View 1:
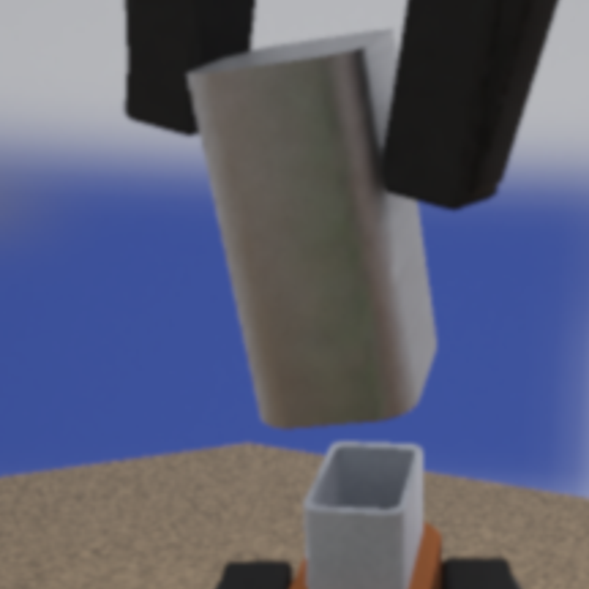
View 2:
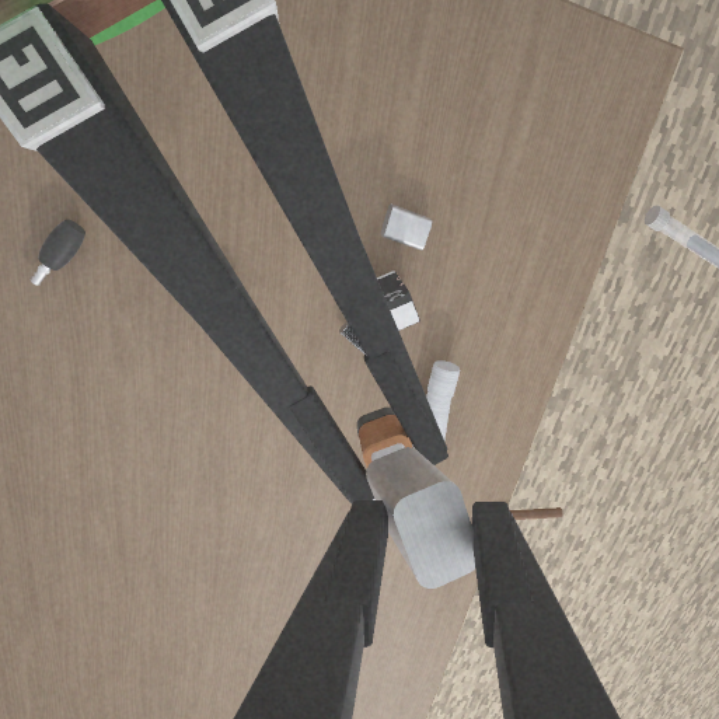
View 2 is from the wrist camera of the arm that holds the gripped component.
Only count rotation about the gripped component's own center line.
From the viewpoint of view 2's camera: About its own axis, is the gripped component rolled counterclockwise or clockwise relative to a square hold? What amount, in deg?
counterclockwise, 19.2 deg
